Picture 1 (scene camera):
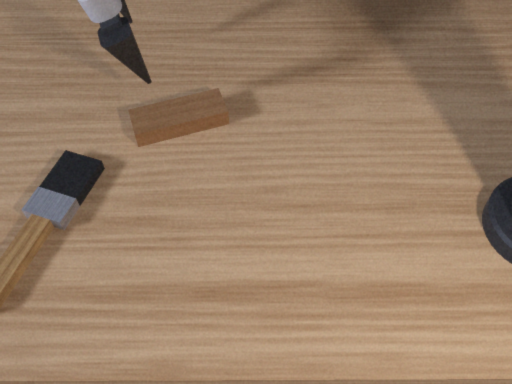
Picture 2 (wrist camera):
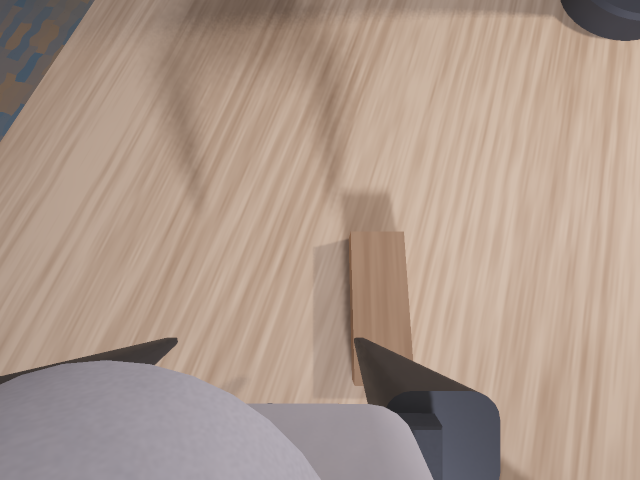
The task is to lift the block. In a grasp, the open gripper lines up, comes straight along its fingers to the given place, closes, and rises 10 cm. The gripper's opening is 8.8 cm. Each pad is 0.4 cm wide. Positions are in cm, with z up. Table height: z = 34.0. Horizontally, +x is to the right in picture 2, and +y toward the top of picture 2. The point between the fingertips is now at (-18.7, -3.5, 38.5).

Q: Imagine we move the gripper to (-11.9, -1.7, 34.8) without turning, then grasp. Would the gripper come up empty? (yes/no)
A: no
